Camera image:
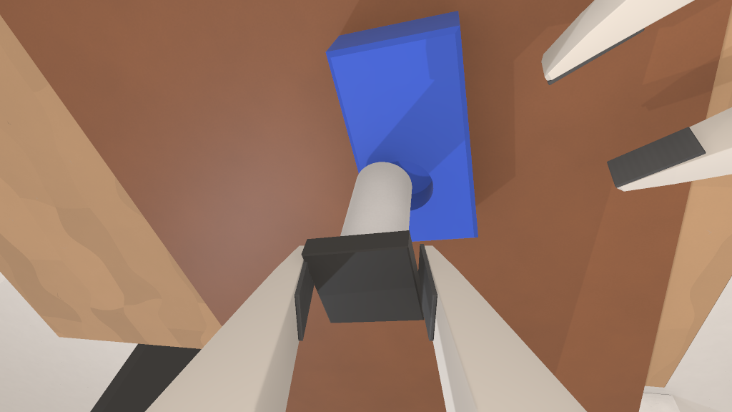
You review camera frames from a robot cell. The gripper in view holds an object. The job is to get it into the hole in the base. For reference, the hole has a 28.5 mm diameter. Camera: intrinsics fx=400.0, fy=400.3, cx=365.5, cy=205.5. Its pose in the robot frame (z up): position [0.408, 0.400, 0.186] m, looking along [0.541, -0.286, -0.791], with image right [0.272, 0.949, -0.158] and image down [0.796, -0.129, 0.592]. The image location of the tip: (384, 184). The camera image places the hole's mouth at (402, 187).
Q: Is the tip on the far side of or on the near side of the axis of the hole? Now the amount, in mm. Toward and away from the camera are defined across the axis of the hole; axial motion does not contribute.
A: 2.4 mm to the near side
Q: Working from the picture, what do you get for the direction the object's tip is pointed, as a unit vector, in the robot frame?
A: [-0.01, -0.02, -1.00]
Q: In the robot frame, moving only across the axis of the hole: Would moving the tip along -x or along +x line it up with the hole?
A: +x
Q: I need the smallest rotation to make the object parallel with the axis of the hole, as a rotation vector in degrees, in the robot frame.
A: [1, 0, 0]
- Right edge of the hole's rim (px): (432, 192)
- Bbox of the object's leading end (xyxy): [361, 163, 407, 203]
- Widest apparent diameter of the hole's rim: 60 px
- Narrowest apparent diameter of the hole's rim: 50 px
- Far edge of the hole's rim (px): (398, 210)
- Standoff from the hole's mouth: 3.8 mm
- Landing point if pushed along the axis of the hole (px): (385, 179)
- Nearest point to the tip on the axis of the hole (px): (402, 191)
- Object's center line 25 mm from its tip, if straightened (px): (376, 217)
